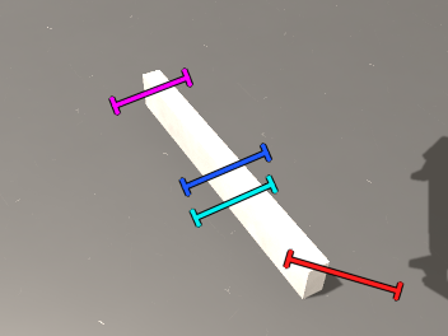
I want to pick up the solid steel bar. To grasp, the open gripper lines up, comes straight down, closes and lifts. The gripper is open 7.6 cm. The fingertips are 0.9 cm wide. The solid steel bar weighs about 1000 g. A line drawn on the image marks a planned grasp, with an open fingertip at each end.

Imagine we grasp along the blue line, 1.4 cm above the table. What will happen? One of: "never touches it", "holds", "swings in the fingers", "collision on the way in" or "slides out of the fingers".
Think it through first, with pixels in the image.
Open fingertips: (185, 187) and (266, 152)
Way in: clear.
The fingers overlap it by 1.7 cm from their tips.
Width at the pads: 1.6 cm
Once gripped, the pads press on it head-on.
Weight: about 1000 g
Center of mass: (221, 169), 0.1 cm horizontally from the middle of where it's gripped
The pads can hold that.
Answer: holds
